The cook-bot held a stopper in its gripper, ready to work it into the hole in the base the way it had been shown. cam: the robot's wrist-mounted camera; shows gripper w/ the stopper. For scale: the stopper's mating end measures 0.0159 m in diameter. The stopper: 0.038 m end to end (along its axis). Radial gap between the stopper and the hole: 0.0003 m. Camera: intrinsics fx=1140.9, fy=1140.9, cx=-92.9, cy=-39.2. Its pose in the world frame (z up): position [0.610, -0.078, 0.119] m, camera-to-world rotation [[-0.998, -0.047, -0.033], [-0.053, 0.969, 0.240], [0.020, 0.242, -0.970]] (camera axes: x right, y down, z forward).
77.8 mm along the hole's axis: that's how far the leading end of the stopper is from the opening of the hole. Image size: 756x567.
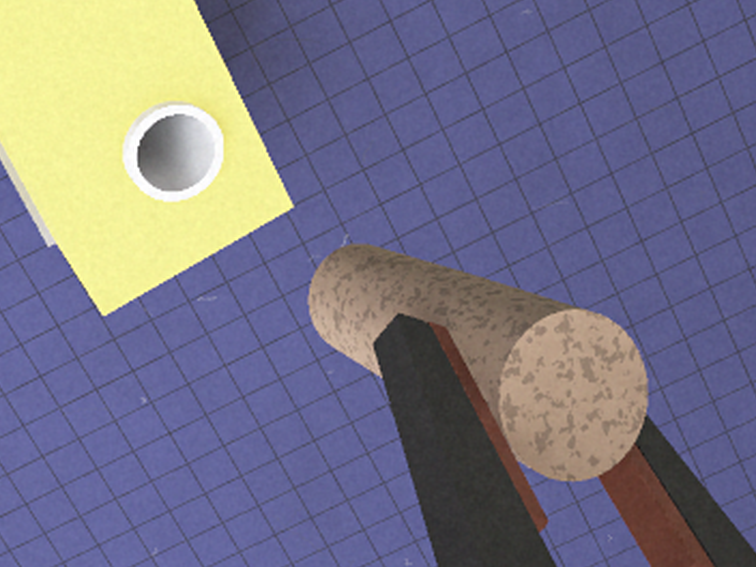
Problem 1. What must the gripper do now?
Tilt the stopper's back end 2 degrees to the left and 12 degrees toward the bottom of the picture, pivoting on its tip. Shift the stopper 5.2 mm to the right and 8.1 mm toward the bottom of the picture. Then slide it straight in.

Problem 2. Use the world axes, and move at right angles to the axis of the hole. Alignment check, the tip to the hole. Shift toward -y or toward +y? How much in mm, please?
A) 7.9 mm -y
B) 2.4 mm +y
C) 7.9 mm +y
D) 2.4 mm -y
C

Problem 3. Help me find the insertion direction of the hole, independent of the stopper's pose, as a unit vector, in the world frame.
[0.12, 0.07, -0.99]

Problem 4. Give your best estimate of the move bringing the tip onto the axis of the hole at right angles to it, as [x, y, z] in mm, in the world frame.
[-5.6, 7.9, -0.1]

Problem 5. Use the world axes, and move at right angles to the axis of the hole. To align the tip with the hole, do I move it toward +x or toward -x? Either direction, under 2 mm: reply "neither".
-x
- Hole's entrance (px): (175, 153)
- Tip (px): (358, 298)
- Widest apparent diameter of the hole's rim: 82 px
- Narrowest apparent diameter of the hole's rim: 74 px
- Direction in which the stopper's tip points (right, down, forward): [-0.18, 0.04, 0.98]
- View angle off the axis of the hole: 29 degrees
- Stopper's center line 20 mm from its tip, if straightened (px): (450, 379)
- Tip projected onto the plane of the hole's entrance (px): (152, 115)
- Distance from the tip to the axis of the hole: 9.6 mm
